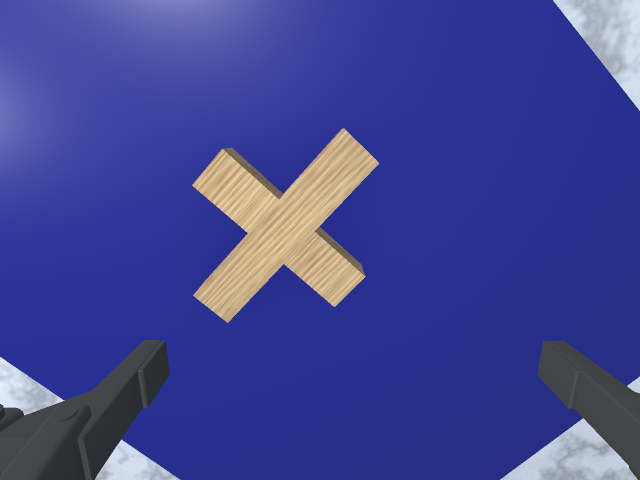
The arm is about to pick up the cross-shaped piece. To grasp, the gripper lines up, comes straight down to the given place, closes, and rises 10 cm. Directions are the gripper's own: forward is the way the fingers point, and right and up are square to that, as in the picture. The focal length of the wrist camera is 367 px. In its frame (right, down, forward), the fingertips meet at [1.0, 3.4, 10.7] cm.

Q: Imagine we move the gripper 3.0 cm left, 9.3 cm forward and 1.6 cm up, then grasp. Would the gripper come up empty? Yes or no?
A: No

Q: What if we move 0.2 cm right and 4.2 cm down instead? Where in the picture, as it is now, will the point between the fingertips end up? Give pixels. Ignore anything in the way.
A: [357, 473]

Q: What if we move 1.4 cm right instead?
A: [403, 357]
